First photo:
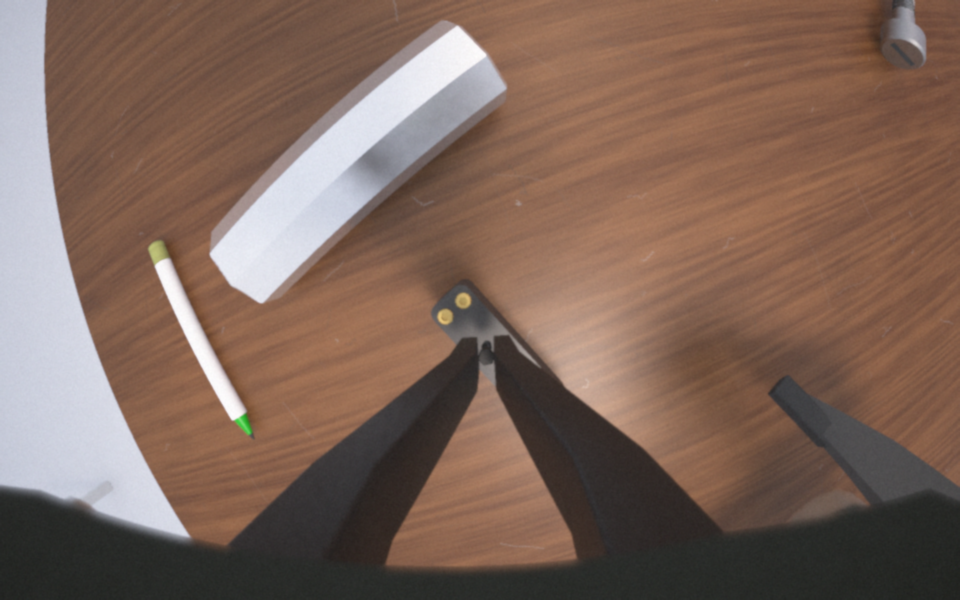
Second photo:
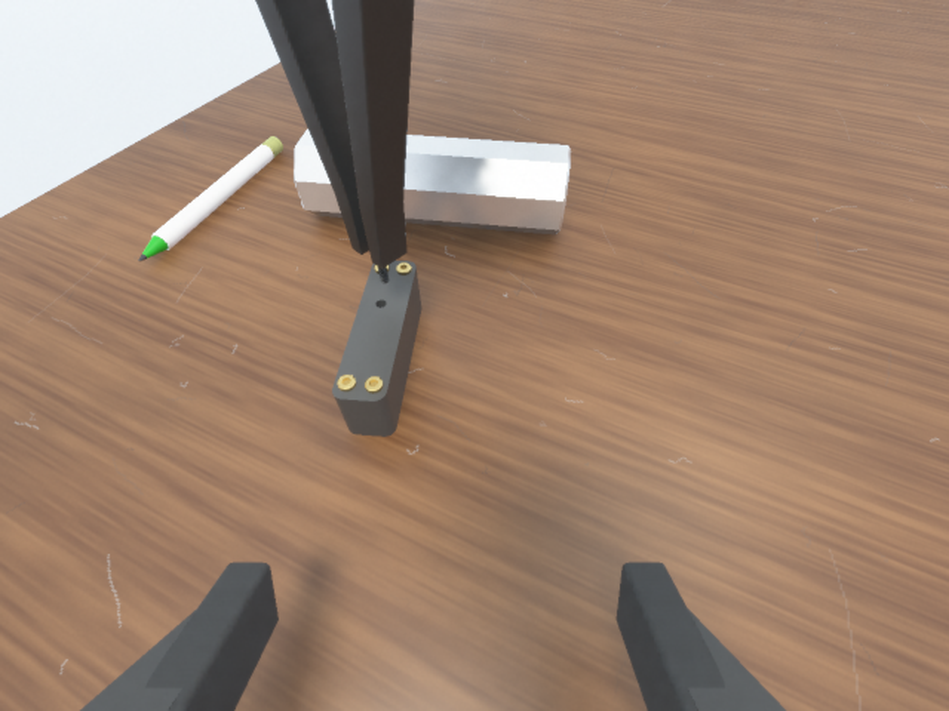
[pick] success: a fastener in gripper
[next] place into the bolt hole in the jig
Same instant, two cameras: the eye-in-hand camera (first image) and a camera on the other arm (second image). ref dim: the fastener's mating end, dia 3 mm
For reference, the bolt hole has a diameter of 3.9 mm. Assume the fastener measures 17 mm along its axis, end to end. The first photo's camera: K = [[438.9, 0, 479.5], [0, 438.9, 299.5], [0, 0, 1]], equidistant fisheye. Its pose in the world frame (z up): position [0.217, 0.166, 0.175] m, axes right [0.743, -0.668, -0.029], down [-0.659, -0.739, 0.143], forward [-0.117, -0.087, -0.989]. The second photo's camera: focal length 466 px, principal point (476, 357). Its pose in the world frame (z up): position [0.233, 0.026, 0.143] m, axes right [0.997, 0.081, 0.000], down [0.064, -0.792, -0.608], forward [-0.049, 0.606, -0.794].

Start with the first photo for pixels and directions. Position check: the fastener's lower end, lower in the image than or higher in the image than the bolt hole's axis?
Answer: Higher
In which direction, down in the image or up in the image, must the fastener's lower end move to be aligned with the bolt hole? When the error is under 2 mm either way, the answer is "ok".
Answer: Down
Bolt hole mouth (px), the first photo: (486, 347)
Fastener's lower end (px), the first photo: (487, 344)
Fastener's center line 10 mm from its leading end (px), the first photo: (486, 352)
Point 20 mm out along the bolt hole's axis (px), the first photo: (485, 362)
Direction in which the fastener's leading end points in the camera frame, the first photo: [0.03, -0.14, 0.99]
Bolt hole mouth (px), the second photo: (381, 303)
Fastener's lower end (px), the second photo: (385, 280)
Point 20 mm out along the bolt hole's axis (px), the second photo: (370, 260)
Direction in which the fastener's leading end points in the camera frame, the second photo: [0.00, 0.61, 0.79]
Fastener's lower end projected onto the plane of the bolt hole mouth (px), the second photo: (388, 299)
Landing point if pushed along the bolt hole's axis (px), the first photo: (487, 338)
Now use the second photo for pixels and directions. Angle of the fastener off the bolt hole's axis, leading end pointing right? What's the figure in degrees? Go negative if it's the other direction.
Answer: 0
